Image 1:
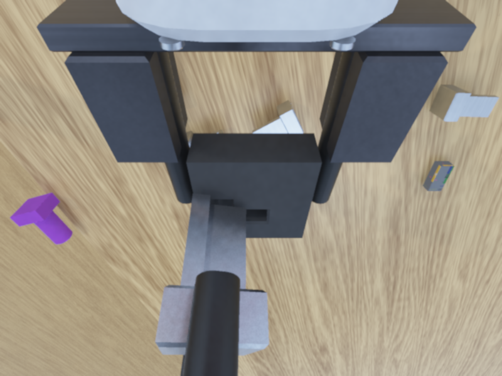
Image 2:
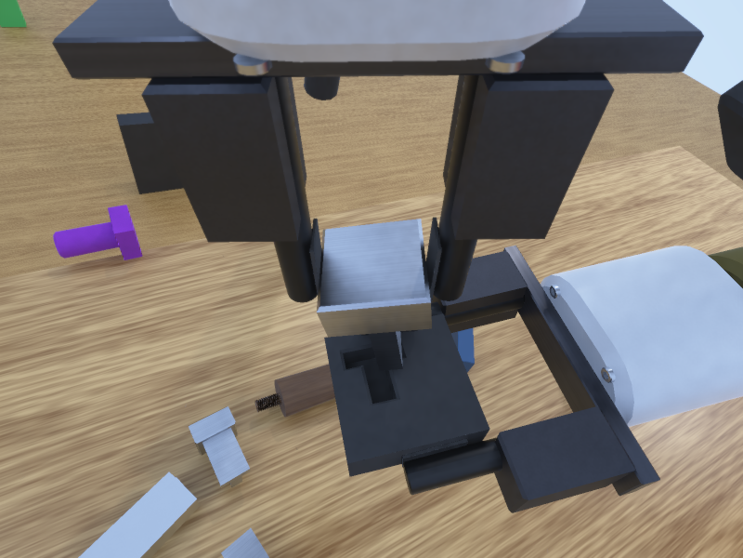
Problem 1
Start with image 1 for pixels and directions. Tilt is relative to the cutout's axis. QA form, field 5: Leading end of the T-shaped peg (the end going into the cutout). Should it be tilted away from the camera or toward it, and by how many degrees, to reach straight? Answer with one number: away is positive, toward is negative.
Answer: 8°
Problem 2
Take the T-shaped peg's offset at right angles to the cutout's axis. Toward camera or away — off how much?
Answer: 6.0 mm toward the camera.
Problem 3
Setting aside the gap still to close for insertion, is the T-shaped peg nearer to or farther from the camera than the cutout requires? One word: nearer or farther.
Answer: nearer
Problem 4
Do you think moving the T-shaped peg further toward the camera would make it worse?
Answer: Yes
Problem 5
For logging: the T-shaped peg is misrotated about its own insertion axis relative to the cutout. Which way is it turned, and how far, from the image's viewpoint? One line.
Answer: clockwise 12 degrees
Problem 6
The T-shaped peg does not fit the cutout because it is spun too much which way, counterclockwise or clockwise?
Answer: clockwise
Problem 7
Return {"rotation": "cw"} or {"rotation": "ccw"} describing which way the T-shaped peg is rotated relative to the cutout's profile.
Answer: {"rotation": "cw"}
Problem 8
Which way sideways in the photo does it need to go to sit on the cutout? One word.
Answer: right
